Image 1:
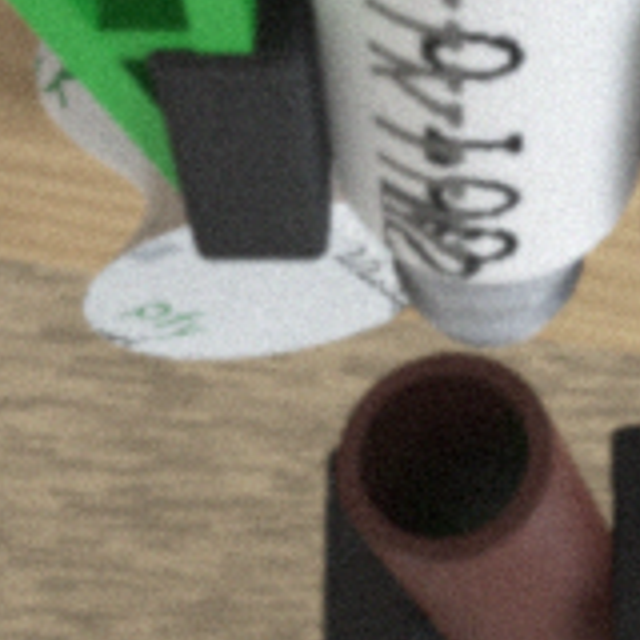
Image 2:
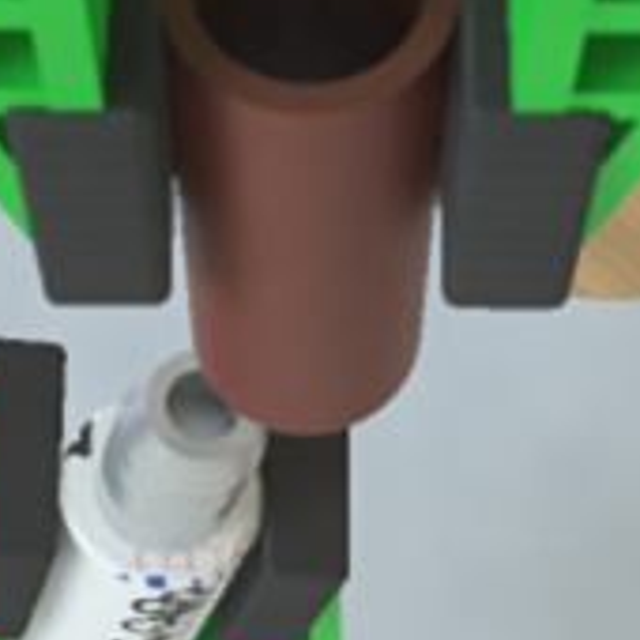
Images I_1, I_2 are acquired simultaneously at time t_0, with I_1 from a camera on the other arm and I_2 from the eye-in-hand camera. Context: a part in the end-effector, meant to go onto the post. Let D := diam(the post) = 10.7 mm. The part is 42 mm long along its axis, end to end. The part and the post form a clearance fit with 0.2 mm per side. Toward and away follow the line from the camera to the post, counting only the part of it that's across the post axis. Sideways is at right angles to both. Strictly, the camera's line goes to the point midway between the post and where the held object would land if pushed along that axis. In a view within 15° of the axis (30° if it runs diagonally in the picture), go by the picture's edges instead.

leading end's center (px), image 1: [443, 455]
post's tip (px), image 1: [487, 279]
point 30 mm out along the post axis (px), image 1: [487, 456]
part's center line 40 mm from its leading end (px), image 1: [558, 627]
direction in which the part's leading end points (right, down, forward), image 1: [-0.20, -0.41, -0.89]
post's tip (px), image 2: [203, 405]
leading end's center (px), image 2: [306, 328]
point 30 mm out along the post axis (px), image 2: [289, 224]
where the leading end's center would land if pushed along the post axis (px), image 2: [242, 447]
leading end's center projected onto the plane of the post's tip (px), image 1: [437, 327]

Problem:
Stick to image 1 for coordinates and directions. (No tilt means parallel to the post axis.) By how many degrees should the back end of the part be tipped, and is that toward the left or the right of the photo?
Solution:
12°, toward the left.

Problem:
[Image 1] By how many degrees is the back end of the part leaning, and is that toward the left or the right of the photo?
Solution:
12°, toward the right.

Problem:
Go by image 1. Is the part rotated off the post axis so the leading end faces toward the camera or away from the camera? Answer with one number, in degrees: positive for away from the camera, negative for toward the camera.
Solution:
0

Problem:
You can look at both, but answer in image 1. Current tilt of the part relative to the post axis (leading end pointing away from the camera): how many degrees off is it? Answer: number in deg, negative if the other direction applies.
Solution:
0

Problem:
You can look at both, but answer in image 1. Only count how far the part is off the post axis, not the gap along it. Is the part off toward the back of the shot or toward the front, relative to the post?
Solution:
Toward the front

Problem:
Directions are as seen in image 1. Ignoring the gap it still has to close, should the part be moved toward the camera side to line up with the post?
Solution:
No

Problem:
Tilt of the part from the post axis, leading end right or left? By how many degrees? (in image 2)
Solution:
right, 11°

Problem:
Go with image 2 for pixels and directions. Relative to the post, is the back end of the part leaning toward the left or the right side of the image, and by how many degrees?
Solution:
Toward the left side, 11 degrees

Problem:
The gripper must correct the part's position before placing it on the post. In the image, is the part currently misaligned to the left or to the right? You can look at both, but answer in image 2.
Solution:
To the right

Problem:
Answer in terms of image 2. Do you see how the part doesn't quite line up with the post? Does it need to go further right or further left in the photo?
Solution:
It needs to go further left.
